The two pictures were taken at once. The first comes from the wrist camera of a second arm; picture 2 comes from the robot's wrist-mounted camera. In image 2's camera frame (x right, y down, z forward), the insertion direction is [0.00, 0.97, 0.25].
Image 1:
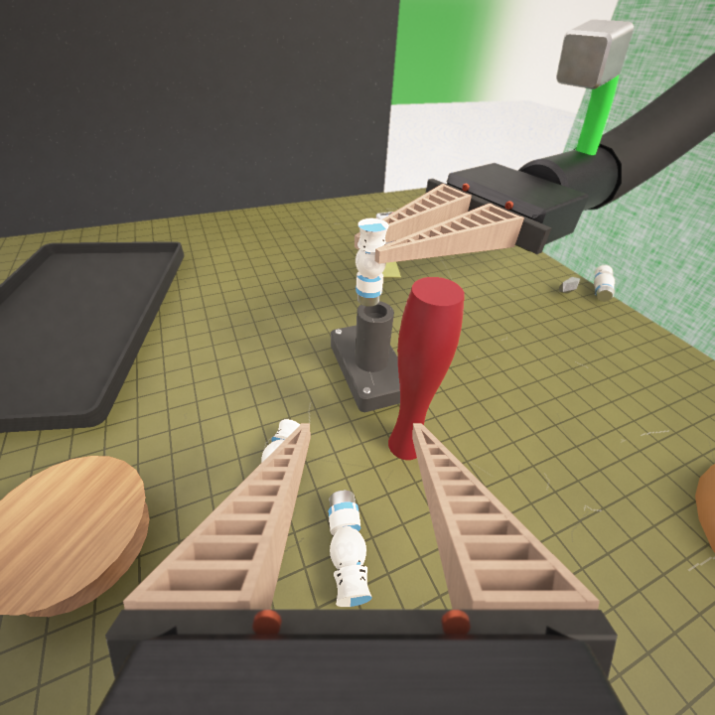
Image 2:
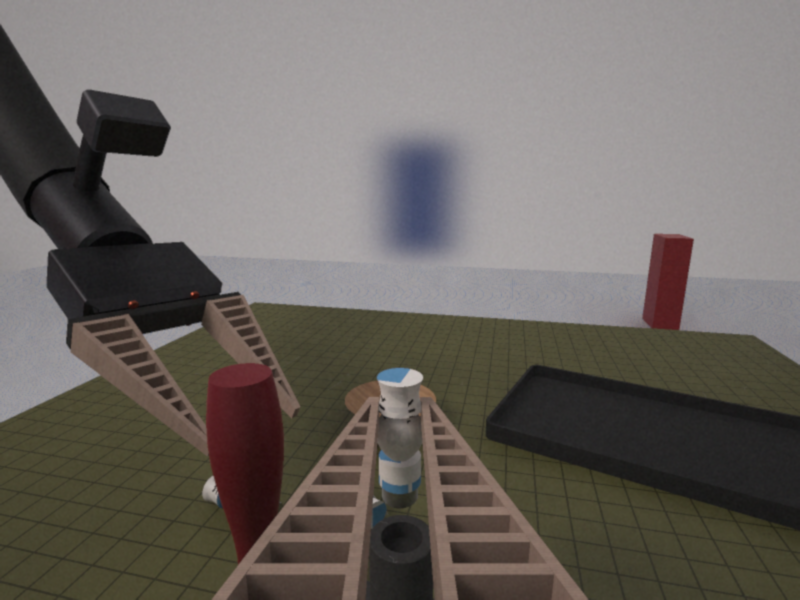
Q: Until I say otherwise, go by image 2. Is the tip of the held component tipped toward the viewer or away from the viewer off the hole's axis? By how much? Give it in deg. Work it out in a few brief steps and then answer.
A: If it were straight, the held component would be seen about 53° from end-on
It's seen about 53° from end-on
Its tail end leans 53 - 53 = 0°
So: 0°
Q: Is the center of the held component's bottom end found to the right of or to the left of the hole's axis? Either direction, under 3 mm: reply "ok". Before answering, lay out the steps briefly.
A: Tip at x=399, y=496, hole at x=401, y=536
Gap along the axis ≈ 10.9 mm
Pushed straight in, it lands at x=399, y=522
Its miss has a component of 1.9 px to the left
Scale that way ≈ 2.8 px/mm
Offset = 1.9 / 2.8 = 0.7 mm
So: ok
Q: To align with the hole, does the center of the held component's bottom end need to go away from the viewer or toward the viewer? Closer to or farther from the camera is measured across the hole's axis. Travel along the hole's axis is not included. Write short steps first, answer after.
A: Image 2: tip at x=399, y=496, hole at x=401, y=536
Image 1: tip at x=368, y=300, hole at x=375, y=310
Let g be the gap along the axis, d the offset away from image 2's camera, and s the offset to the right in image 2
s ≈ -0.7 mm
In image 2 it looks 12.7 mm out along the axis: 0.75 g + 0.66 d = 12.7
In image 1 it looks 5.8 mm out along the axis: 0.81 g - 0.39 d + 0.44 s = 5.8
Solving: g = 10.9 mm, d = 6.9 mm
So: Toward
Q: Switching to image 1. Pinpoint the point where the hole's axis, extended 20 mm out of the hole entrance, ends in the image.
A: x=377, y=283
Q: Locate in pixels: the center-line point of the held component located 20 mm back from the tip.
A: x=370, y=270
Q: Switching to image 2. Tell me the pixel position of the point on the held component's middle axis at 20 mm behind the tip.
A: x=399, y=447
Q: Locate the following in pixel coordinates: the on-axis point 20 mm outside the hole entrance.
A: x=401, y=487
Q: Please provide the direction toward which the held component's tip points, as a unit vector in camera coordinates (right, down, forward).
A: [0.00, 0.97, 0.25]
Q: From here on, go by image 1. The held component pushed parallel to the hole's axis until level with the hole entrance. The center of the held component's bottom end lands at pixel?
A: x=367, y=315
